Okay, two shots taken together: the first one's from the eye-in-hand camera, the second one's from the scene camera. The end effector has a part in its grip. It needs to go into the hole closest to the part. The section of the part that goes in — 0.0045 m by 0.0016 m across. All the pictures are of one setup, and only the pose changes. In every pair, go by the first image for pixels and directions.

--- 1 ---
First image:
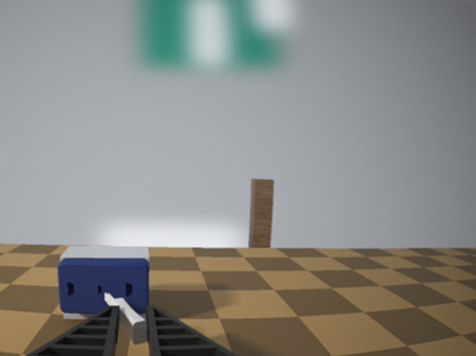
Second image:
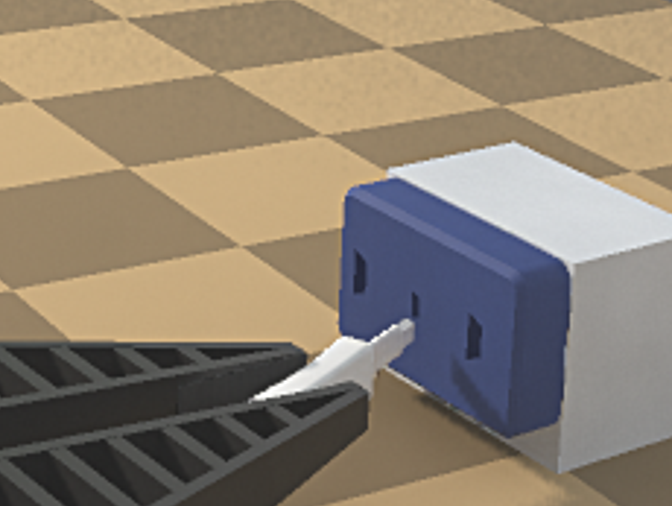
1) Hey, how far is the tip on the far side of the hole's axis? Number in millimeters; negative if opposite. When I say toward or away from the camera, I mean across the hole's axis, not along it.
1.2

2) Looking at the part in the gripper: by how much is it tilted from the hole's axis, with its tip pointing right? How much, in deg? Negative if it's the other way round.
-22
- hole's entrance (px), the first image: (99, 289)
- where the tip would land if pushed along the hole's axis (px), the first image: (106, 293)
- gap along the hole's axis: 4.0 mm

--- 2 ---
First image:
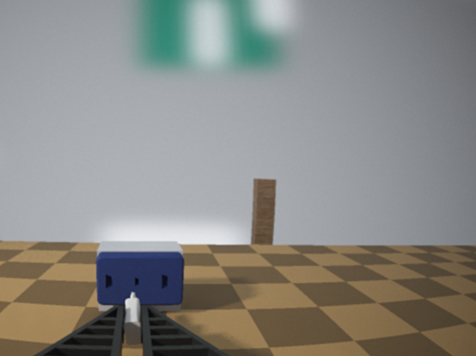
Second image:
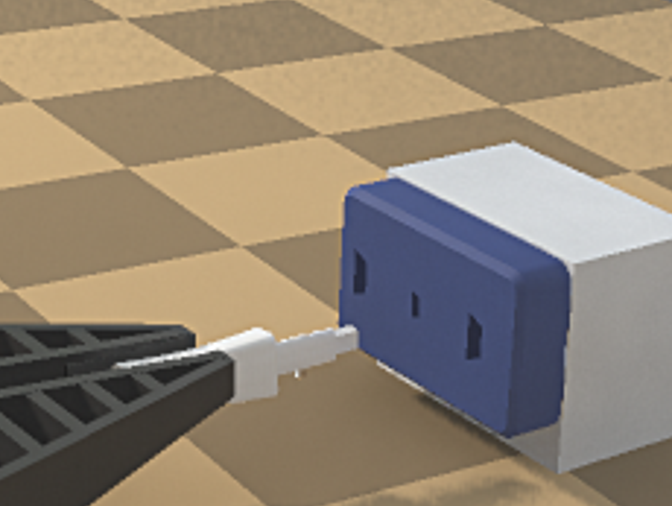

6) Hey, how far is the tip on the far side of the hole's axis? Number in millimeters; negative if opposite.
4.2

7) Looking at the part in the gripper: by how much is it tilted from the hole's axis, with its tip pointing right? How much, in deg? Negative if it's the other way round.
0

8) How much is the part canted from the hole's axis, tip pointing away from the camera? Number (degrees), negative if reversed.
0
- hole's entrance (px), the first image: (136, 281)
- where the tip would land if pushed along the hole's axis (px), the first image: (133, 288)
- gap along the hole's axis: 11.6 mm

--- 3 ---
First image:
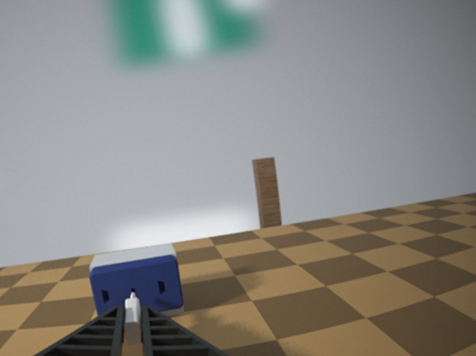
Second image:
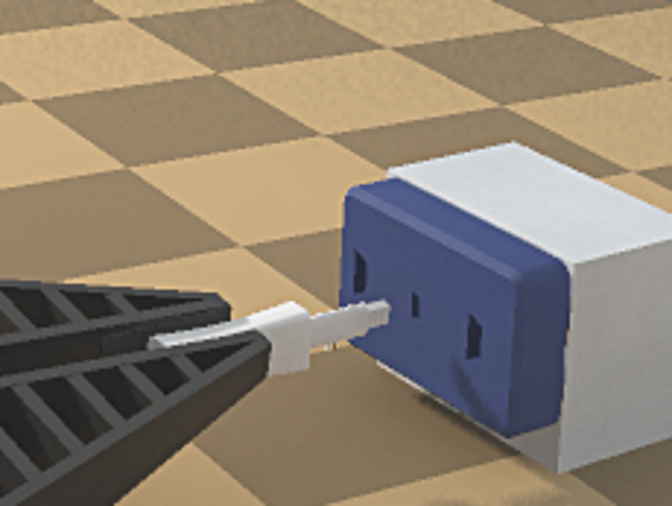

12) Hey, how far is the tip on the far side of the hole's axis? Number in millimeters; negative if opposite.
-0.2

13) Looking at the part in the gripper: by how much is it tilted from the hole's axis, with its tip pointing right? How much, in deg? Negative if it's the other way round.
0

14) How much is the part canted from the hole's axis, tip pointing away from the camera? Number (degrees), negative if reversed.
0
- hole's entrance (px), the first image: (133, 291)
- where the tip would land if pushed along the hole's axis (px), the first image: (133, 291)
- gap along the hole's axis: 6.5 mm

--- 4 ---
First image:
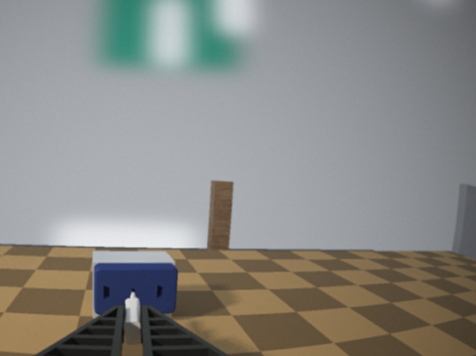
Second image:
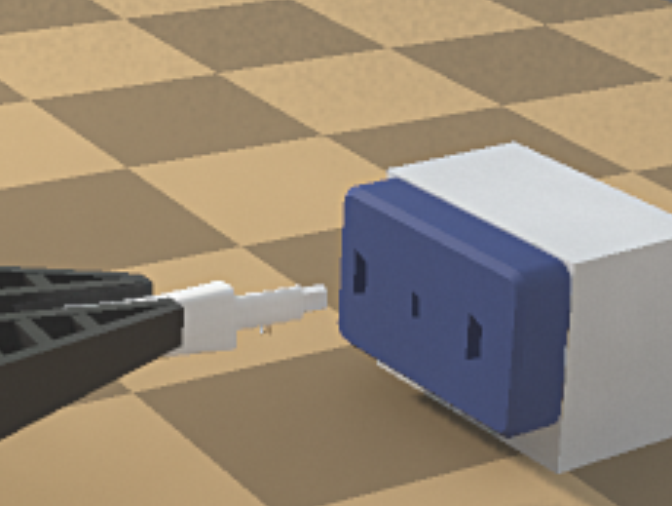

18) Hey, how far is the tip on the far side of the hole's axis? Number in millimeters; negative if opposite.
-5.3

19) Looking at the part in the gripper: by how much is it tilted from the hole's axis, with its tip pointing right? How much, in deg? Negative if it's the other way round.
7

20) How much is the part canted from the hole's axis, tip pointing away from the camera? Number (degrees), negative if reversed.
3
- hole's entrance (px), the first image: (133, 292)
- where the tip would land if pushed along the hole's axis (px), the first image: (129, 285)
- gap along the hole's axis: 18.1 mm

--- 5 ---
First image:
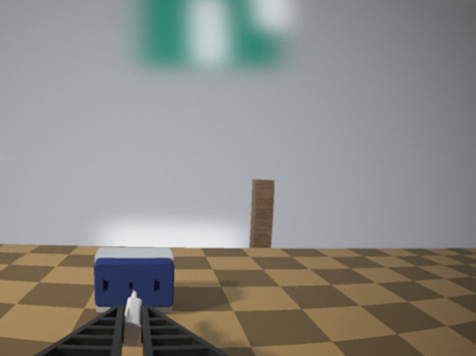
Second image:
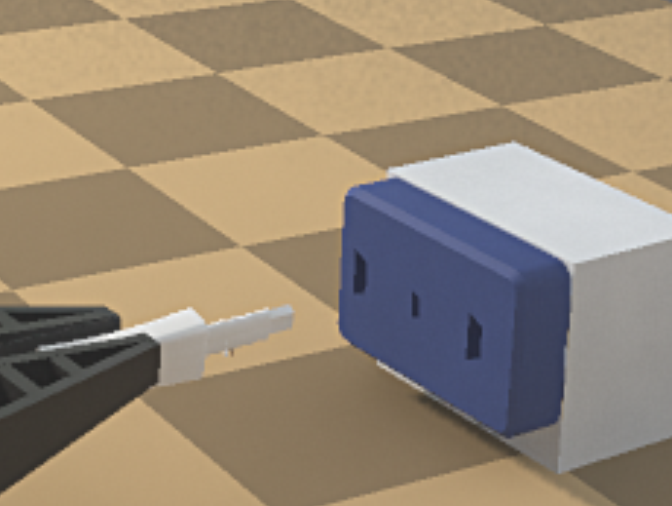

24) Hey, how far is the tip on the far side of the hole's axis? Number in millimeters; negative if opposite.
-5.0

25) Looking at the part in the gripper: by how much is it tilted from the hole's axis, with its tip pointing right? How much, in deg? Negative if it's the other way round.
1

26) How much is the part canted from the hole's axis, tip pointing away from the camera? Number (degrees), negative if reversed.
-2
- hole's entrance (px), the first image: (131, 285)
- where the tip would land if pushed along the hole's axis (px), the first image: (134, 278)
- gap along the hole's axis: 28.5 mm
